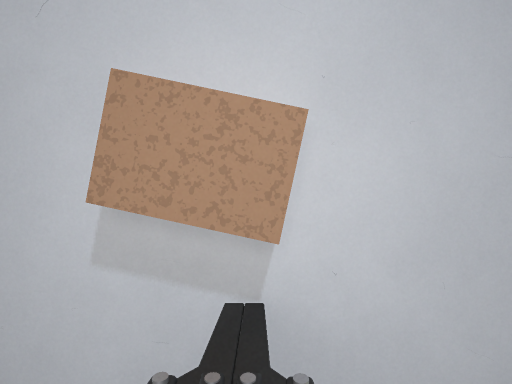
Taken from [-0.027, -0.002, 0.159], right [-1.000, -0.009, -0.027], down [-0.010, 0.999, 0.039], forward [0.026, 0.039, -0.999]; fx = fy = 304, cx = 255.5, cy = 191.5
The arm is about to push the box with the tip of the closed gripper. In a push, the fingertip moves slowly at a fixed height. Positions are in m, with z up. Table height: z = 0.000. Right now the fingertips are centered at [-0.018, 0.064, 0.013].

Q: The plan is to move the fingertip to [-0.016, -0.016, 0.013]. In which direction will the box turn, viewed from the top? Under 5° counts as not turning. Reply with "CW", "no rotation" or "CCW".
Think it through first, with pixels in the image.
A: The push goes from [244, 316] to [240, 151].
In the image, it goes mostly up.
The center of mass is at [200, 158].
The push's line passes right of the center of mass.
Pushing up, right of the center of mass, turns it counterclockwise.
Answer: CCW

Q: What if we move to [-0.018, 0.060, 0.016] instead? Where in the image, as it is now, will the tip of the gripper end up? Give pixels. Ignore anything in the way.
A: [244, 311]

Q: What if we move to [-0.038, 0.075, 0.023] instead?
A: [285, 351]
